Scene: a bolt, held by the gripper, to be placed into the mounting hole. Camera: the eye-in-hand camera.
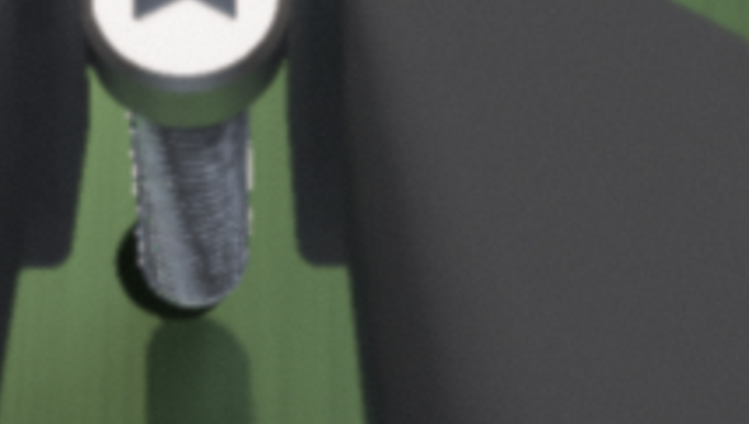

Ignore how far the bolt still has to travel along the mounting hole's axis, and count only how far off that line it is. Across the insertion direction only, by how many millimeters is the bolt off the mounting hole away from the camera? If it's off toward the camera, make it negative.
-1.2 mm
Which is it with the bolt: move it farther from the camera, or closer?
Move it farther from the camera, 1.2 mm.
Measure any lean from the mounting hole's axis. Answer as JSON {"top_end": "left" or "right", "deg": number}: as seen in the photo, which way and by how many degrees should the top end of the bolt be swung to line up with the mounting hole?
{"top_end": "right", "deg": 8}
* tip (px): [195, 258]
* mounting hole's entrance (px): [174, 265]
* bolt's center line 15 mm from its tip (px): [190, 136]
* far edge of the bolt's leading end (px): [210, 212]
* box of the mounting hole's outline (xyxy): [114, 210, 232, 321]
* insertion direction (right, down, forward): [-0.13, 0.49, 0.86]
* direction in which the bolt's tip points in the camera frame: [0.02, 0.50, 0.87]
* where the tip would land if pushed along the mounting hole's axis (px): [184, 289]
